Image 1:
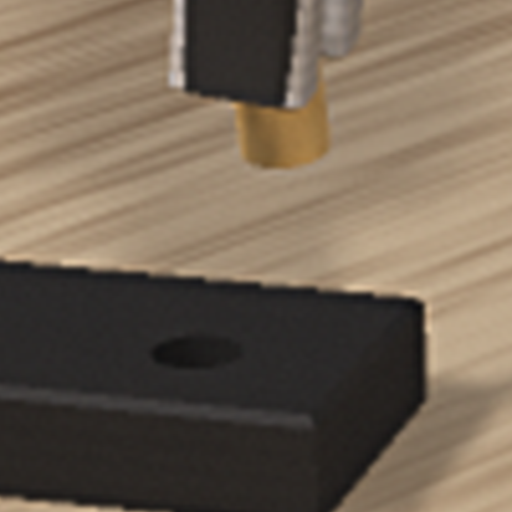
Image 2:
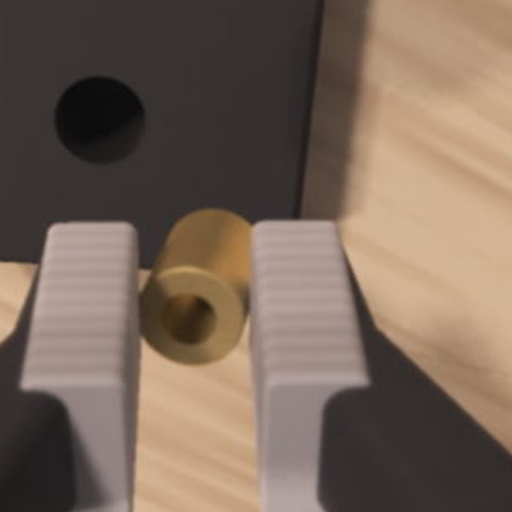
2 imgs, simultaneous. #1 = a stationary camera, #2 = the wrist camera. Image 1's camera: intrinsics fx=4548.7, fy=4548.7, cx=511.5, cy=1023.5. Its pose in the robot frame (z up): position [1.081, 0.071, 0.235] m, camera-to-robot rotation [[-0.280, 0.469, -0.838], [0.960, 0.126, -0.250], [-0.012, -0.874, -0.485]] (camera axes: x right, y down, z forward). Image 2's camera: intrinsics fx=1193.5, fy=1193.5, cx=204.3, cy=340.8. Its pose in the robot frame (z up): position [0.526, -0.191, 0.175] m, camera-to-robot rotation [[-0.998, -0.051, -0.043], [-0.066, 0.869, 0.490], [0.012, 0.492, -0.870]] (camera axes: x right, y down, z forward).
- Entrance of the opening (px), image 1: [197, 352]
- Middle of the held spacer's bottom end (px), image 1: [285, 147]
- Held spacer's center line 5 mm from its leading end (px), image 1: [281, 113]
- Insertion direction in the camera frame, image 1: [0.01, 0.87, 0.49]
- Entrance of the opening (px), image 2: [100, 121]
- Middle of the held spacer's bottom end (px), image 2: [214, 255]
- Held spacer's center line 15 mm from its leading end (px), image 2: [194, 306]
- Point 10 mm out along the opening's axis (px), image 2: [95, 146]
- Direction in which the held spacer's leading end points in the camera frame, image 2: [0.16, -0.45, 0.88]
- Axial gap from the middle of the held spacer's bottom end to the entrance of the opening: 2.42 cm
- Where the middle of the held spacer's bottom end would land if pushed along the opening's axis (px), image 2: [211, 182]
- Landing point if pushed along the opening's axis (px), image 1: [292, 317]
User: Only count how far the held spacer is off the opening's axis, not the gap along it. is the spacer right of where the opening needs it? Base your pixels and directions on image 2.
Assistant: yes
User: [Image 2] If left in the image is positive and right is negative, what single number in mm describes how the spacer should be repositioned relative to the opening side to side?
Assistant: +16.1 mm
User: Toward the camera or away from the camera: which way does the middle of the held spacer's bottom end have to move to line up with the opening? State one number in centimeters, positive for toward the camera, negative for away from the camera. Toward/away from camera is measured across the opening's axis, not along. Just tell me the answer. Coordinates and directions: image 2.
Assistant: 0.79
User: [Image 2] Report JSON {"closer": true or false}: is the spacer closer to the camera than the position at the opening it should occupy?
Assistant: {"closer": false}
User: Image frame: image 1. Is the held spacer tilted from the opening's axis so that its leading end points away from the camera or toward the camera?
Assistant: Away
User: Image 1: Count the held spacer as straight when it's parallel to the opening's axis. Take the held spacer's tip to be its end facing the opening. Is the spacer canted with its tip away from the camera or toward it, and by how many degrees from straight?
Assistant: Tip away from the camera, 9°
